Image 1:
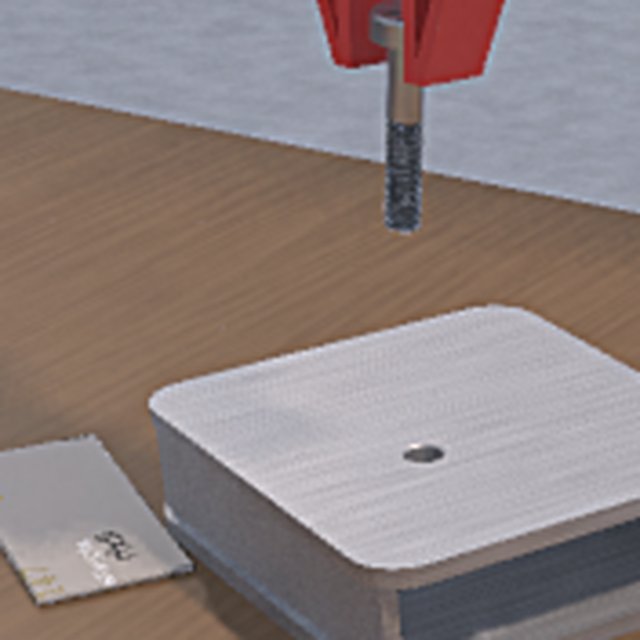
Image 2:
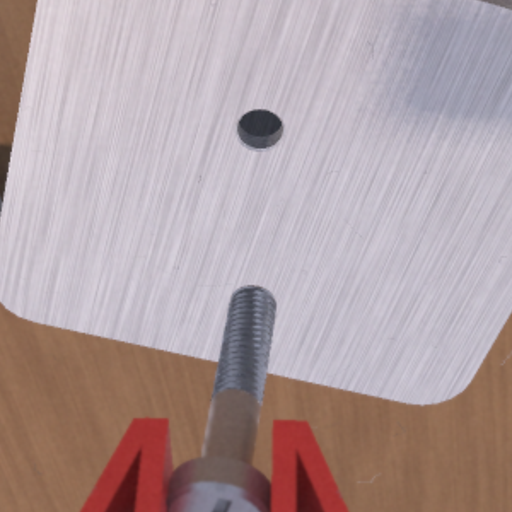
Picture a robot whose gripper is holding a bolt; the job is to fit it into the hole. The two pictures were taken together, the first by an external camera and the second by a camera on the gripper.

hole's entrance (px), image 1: (423, 453)
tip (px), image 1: (402, 226)
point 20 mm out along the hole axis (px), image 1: (415, 340)
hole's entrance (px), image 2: (260, 130)
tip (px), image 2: (253, 301)
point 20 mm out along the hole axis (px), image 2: (257, 212)
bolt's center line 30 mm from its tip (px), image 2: (220, 492)
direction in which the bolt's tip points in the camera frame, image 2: [0.10, -0.72, 0.69]
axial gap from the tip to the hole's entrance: 40 mm
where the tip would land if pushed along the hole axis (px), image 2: (260, 124)
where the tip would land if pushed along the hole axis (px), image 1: (419, 455)
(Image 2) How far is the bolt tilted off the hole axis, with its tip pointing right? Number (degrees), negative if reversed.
5.3
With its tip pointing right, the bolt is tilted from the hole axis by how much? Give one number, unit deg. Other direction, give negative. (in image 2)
5.3
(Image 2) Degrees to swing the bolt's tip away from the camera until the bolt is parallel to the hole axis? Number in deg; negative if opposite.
2.3
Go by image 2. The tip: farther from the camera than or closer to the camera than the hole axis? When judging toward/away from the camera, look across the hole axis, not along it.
closer
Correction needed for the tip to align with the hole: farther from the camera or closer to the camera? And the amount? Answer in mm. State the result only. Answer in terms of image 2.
farther, 1 mm
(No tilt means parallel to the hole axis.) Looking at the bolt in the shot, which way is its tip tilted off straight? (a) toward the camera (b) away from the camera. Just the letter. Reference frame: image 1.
b
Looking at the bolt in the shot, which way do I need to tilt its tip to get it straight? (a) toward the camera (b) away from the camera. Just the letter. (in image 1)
a
